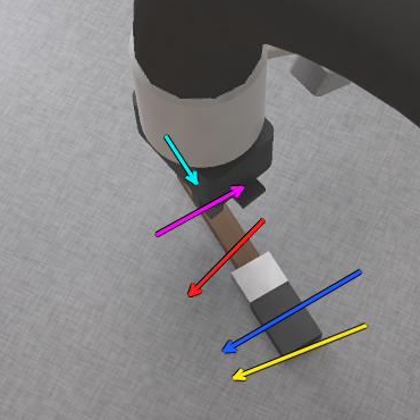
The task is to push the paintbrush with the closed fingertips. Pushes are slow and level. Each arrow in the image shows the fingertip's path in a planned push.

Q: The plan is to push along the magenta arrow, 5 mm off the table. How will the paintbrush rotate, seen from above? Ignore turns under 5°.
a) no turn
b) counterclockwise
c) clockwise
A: c
